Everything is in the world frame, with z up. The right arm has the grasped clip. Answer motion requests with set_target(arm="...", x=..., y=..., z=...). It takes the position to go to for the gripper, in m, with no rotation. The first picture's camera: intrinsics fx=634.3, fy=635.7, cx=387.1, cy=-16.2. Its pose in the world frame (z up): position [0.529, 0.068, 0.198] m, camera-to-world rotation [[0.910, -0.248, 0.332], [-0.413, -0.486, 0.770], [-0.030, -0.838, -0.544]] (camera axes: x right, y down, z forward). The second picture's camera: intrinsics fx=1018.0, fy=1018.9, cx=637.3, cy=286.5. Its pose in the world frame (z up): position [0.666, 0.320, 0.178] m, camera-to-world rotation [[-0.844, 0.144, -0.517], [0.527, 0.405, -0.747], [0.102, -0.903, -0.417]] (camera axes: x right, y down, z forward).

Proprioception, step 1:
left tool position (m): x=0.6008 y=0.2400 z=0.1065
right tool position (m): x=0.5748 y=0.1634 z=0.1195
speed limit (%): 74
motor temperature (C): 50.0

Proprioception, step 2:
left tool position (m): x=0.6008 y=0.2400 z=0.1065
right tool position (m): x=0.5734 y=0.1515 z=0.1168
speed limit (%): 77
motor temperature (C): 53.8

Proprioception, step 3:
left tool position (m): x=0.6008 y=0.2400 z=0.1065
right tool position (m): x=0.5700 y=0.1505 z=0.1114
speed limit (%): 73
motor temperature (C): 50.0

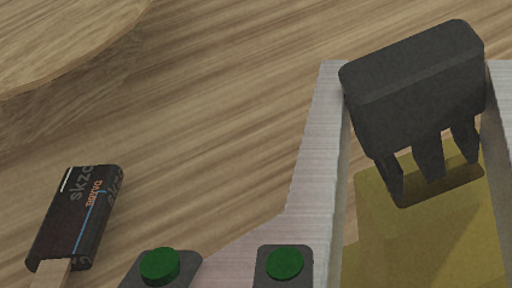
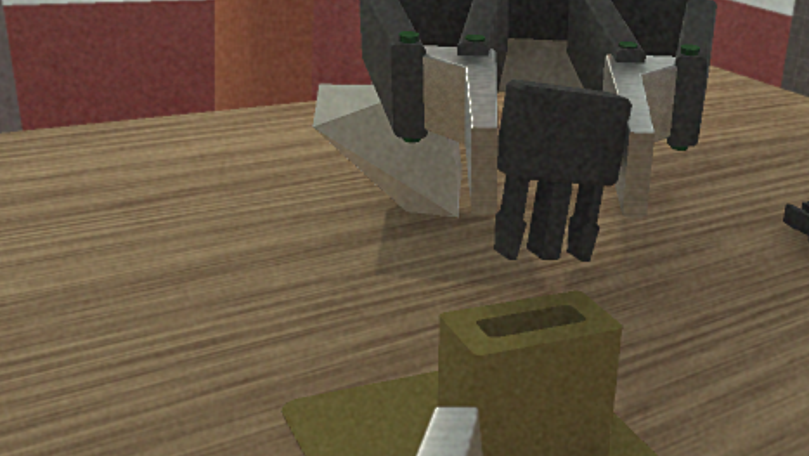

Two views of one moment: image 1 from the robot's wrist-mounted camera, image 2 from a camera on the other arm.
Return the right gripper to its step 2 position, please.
set_target(arm="right", x=0.5734, y=0.1515, z=0.1168)
